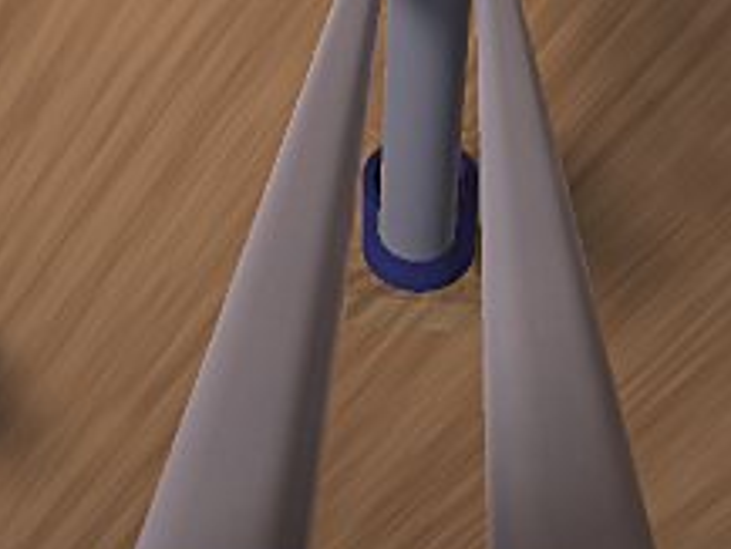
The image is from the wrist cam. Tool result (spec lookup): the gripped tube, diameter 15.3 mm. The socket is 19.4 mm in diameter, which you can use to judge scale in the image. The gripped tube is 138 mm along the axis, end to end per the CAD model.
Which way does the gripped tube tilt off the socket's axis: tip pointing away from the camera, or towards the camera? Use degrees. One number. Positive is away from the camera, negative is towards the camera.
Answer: -1
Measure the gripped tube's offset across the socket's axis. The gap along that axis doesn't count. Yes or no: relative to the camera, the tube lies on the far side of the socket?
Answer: No
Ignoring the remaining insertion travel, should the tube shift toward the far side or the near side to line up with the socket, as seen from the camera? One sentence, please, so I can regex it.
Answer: It should shift toward the far side.
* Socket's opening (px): (420, 176)
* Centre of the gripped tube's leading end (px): (417, 230)
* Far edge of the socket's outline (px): (421, 144)
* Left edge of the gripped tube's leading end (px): (379, 228)
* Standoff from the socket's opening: 2.4 mm
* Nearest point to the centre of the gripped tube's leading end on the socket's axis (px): (420, 167)
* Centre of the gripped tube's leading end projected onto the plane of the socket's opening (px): (416, 239)
